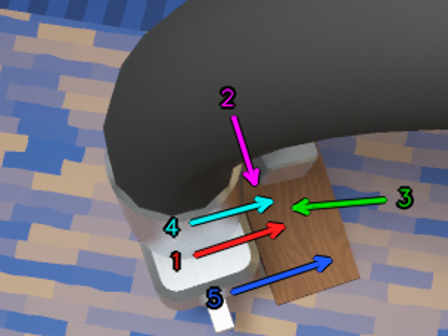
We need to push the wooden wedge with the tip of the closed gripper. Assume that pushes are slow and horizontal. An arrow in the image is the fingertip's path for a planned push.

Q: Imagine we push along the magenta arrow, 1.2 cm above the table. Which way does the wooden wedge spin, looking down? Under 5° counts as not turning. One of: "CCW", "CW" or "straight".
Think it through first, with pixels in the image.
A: The push goes from [233, 117] to [254, 183].
In the image, it goes mostly down.
The center of mass is at [289, 207].
The push's line passes left of the center of mass.
Pushing down, left of the center of mass, turns it counterclockwise.
Answer: CCW
